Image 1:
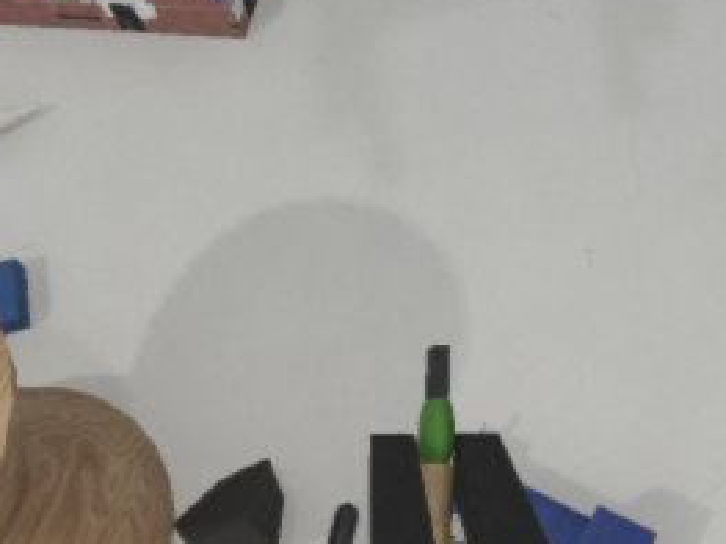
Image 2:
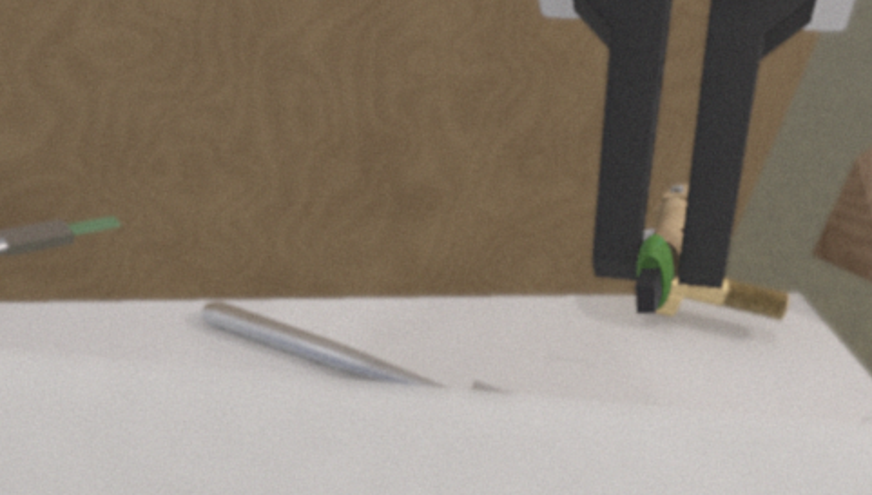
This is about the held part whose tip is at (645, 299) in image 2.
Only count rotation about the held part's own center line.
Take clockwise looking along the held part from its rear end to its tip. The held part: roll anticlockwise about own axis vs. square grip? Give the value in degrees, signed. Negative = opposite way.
-9
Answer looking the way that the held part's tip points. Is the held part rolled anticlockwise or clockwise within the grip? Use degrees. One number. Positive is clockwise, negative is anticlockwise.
9
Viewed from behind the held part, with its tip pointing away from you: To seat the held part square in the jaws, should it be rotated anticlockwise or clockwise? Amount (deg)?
anticlockwise, 9°
